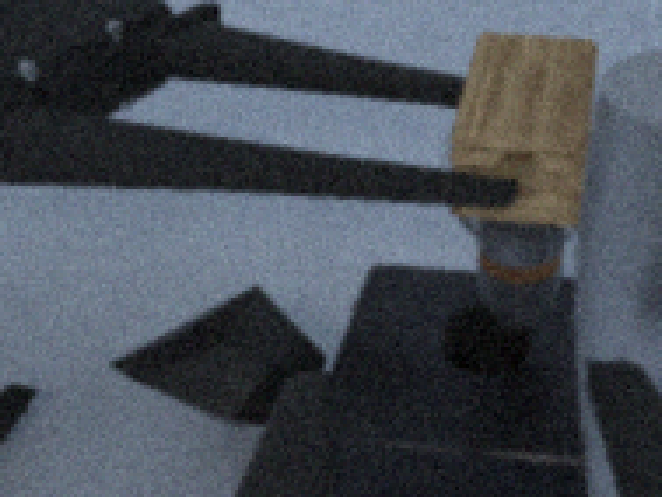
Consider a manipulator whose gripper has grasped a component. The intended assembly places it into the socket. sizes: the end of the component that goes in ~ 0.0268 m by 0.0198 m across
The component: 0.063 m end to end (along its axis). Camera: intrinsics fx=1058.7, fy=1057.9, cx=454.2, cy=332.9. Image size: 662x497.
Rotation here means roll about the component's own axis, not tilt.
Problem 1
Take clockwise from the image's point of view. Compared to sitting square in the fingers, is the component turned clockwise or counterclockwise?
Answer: Counterclockwise
